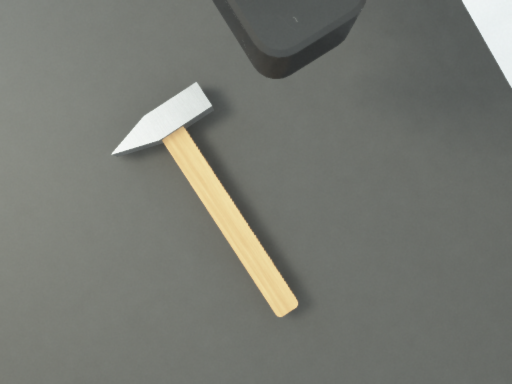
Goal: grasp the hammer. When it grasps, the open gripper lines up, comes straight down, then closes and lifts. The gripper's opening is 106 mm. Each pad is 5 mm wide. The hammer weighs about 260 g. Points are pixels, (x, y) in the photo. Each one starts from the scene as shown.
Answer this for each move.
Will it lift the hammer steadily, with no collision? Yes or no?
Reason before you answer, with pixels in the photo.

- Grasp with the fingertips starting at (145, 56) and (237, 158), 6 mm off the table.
Way in: clear.
The fingers overlap it by 15 mm from their tips.
Width at the pads: 22 mm
Once gripped, the pads press on it about 10° from head-on.
Weight: about 260 g
Center of mass: (176, 131), 23 mm horizontally from the middle of where it's gripped
The pads can hold that.
Answer: Yes

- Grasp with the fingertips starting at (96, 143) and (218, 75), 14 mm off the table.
Way in: clear.
The fingers overlap it by 7 mm from their tips.
They meet a corner or a slope.
That's too steep for friction to hold.
Answer: No

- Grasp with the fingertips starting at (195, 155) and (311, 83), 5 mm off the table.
Way in: a finger hits the hammer at (194, 156).
Answer: No

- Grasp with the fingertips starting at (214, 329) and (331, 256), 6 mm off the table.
Way in: clear.
The fingers overlap it by 10 mm from their tips.
Width at the pads: 18 mm
Once gripped, the pads press on it head-on.
Weight: about 260 g
Center of mass: (176, 131), 144 mm horizontally from the middle of where it's gripped
That's more twist than the pads can resist.
Answer: No

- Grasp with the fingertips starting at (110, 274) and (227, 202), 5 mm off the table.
Way in: a finger hits the hammer at (225, 200).
Answer: No

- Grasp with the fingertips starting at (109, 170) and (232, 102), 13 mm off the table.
Way in: clear.
The fingers overlap it by 8 mm from their tips.
Width at the pads: 19 mm
Once gripped, the pads press on it head-on.
Weight: about 260 g
Center of mass: (176, 131), 4 mm horizontally from the middle of where it's gripped
The pads can hold that.
Answer: Yes

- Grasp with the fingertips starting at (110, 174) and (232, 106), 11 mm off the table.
Way in: clear.
The fingers overlap it by 5 mm from their tips.
Width at the pads: 19 mm
Once gripped, the pads press on it head-on.
Weight: about 260 g
Center of mass: (176, 131), 4 mm horizontally from the middle of where it's gripped
The pads can hold that.
Answer: Yes

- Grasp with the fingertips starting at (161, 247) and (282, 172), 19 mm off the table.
Way in: clear.
Between the pads: nothing. They close 3 mm short of it.
Answer: No
